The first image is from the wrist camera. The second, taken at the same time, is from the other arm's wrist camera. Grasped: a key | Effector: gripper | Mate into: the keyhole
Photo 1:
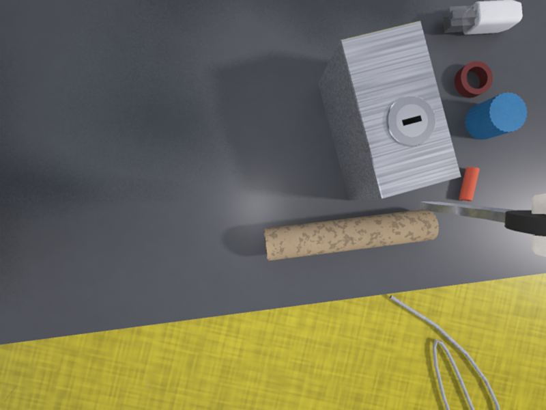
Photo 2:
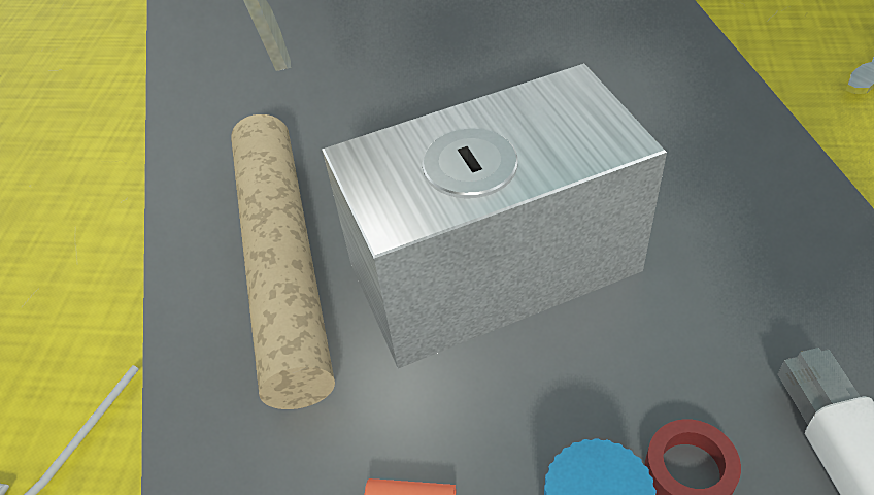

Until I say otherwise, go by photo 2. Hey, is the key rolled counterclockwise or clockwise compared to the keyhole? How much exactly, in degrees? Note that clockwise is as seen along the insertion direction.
clockwise, 15°

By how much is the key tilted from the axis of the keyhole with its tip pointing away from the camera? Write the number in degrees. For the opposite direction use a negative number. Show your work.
Tip at (285, 64)
10 mm back along its center line: (270, 31)
If it were straight, that would be at (274, 25)
The difference has a component of 4.0 px toward the camera
At about 2.69 px/mm, that's 4.0 / 2.69 = 1.5 mm
Its back end leans asin(1.5 / 10) = 9° that way, so its tip points away from the camera
Answer: 9

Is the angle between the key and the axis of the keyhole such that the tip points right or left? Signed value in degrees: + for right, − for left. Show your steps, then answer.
Tip at (285, 64)
10 mm back along its center line: (270, 31)
If it were straight, that would be at (274, 25)
The difference has a component of 4.7 px left
At about 4.82 px/mm, that's 4.7 / 4.82 = 1.0 mm
Its back end leans asin(1.0 / 10) = 6° that way, so its tip points right
Answer: 6

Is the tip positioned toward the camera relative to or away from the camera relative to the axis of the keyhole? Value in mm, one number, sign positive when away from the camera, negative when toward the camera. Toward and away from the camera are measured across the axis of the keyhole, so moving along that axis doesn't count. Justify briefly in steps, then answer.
Photo 2: tip at (285, 64), keyhole at (469, 159)
Photo 1: tip at (423, 205), keyhole at (411, 120)
Let g be the gap along the axis, d the offset away from photo 2's camera, and s the offset to the right in photo 2
s ≈ -38.0 mm
In photo 2 it looks 23.2 mm out along the axis: 0.73 g + 0.68 d + 0.1 s = 23.2
In photo 1 it looks -9.2 mm out along the axis: 0.54 g - 0.75 d + 0.38 s = -9.2
Solving: g = 26.0 mm, d = 11.8 mm
Answer: 11.8

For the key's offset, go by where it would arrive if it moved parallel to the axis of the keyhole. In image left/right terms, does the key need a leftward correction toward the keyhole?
No
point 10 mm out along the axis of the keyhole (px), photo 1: (424, 113)
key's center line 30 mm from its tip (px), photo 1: (507, 215)
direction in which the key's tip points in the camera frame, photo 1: [-0.21, -0.09, 0.97]
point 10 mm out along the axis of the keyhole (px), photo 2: (467, 127)
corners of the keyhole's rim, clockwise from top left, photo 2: (456, 149), (467, 146), (483, 169), (472, 173)
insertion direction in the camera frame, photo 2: [0.06, 0.65, 0.76]
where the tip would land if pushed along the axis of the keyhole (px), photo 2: (308, 152)
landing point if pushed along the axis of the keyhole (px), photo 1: (389, 205)
